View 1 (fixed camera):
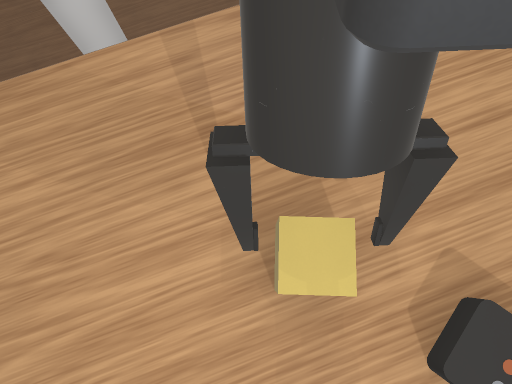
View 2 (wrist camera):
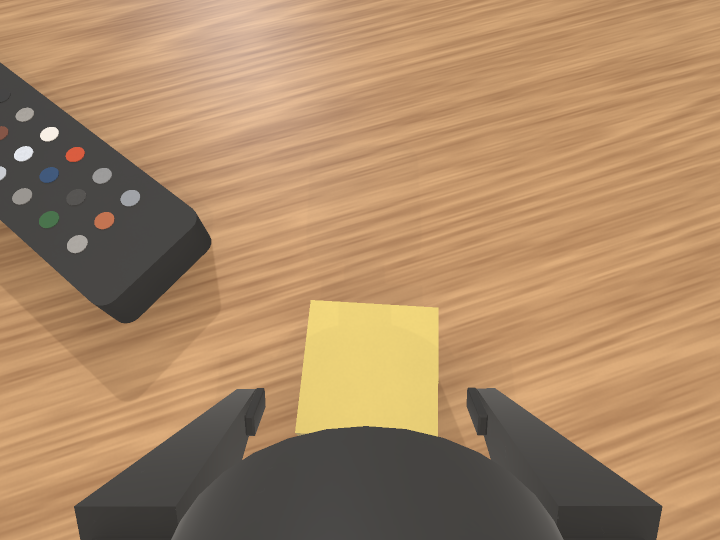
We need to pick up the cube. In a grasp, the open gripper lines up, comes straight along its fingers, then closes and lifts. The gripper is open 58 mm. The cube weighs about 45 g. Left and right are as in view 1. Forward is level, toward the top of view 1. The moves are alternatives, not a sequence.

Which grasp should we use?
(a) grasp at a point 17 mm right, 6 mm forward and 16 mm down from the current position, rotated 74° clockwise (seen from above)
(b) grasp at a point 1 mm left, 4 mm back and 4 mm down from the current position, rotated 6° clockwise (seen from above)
(b)

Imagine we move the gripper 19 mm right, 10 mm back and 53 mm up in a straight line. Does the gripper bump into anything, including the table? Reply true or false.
false

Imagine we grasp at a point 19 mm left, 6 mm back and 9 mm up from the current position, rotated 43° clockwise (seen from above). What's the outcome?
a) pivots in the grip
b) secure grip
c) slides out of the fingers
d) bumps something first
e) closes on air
d

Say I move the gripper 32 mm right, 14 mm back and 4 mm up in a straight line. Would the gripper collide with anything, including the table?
Yes

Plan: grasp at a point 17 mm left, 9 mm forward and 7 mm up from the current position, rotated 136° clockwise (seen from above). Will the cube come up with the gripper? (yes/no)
no

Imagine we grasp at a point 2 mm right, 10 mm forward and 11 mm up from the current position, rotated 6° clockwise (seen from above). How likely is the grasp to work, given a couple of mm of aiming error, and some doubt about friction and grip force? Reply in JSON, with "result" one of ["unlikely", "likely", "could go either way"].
{"result": "could go either way"}
